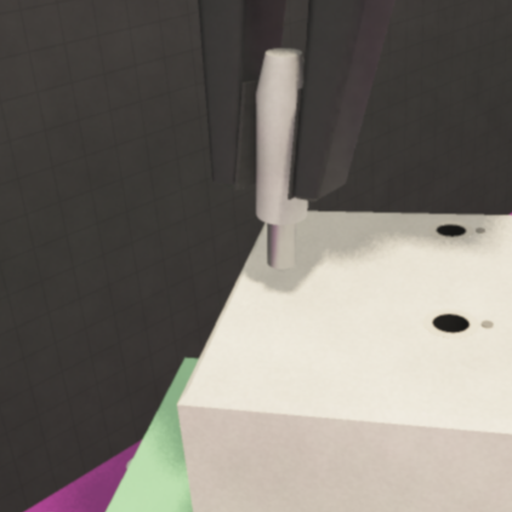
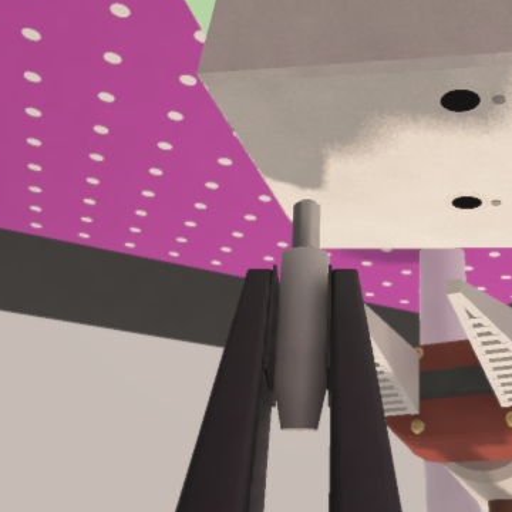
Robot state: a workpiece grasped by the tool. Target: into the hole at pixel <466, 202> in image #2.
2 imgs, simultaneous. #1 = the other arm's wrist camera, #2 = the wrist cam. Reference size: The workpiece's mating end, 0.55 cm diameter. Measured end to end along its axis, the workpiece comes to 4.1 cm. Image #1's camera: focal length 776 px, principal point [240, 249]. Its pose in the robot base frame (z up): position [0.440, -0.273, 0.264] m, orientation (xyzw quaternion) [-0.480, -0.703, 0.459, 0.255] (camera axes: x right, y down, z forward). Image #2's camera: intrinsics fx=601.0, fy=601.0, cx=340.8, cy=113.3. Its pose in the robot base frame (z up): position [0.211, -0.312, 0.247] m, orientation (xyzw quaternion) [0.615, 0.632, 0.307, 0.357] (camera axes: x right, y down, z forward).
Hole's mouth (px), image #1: [450, 323]
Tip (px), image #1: [281, 265]
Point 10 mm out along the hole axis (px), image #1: [453, 272]
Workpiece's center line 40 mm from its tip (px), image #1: [283, 56]
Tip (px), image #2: [307, 203]
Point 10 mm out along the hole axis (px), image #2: [468, 248]
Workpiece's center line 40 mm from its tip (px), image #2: [299, 426]
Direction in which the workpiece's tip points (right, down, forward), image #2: [0.00, -0.83, 0.56]
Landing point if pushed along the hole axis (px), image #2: [309, 183]
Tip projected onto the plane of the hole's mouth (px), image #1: [282, 285]

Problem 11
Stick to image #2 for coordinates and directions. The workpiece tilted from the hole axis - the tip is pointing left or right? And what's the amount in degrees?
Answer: Left, 4.2°

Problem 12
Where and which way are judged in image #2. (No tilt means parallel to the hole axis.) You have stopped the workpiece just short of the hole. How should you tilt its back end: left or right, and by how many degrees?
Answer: Left, 4.2°

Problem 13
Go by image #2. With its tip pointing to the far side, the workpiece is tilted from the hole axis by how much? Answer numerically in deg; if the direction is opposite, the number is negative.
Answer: 0.0

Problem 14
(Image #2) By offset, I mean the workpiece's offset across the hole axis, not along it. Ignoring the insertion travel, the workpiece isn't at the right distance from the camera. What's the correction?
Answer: Move it farther from the camera.

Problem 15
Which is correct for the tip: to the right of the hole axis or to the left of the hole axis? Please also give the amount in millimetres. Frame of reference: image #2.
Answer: Left, 32.5 mm

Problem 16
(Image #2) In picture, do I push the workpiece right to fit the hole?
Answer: Yes

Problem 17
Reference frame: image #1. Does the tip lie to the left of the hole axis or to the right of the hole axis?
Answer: Left

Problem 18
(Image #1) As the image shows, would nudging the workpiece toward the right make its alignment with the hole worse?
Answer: No

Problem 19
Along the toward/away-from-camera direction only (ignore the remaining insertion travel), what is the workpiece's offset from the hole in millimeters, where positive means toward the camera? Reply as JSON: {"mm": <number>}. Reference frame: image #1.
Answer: {"mm": -13.4}

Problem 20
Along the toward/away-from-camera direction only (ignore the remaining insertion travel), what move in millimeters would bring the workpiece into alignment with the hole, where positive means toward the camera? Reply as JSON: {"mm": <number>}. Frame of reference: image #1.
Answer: {"mm": 13.4}
